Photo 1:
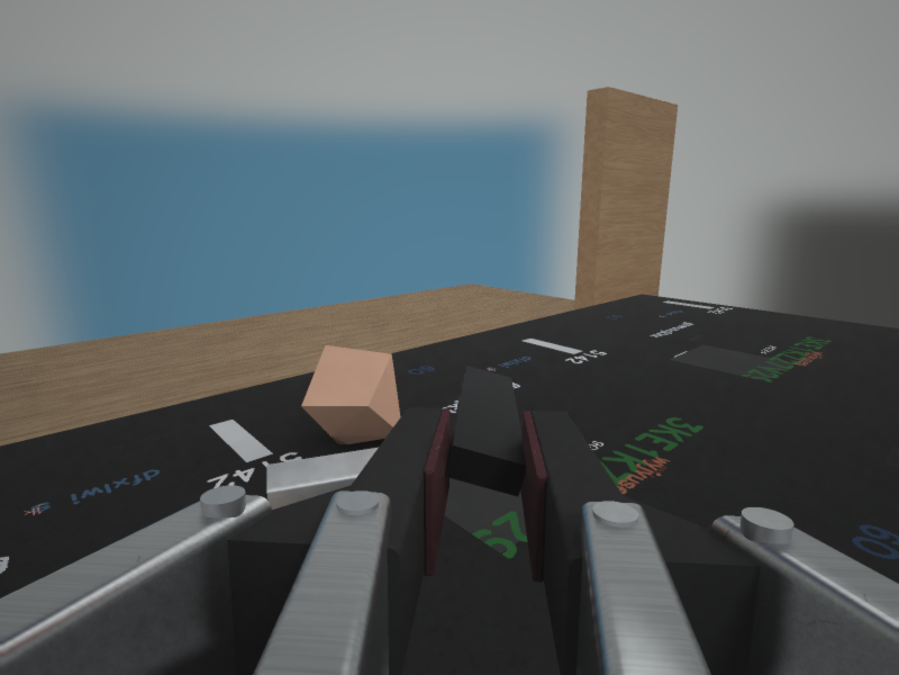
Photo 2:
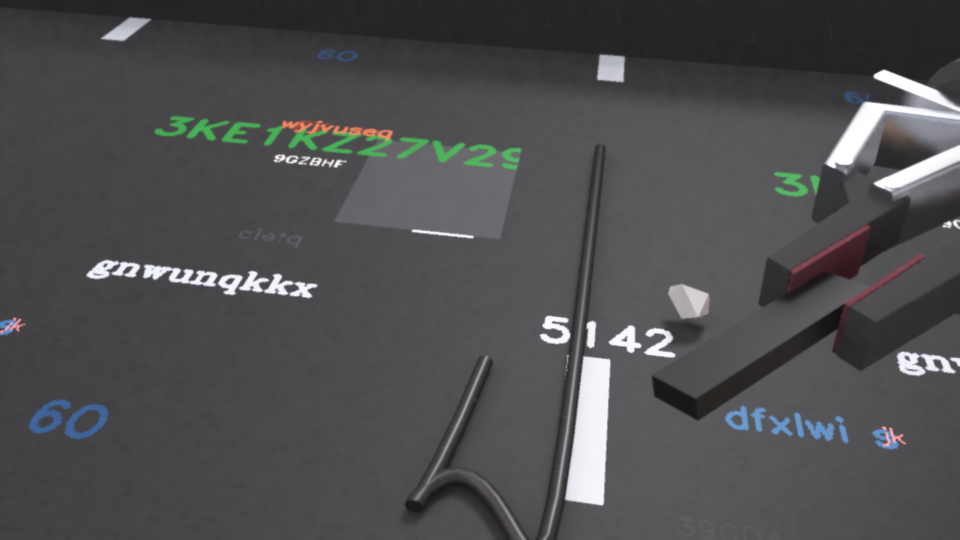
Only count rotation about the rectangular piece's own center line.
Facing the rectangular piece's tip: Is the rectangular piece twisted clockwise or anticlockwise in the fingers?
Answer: Anticlockwise

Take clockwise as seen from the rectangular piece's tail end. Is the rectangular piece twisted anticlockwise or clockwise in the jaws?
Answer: Clockwise

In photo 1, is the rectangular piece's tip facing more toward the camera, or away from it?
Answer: Away

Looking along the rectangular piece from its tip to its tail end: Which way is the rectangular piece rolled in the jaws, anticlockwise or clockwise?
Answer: Anticlockwise

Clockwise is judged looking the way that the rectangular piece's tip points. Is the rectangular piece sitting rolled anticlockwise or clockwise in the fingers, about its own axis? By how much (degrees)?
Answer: Clockwise, 14°
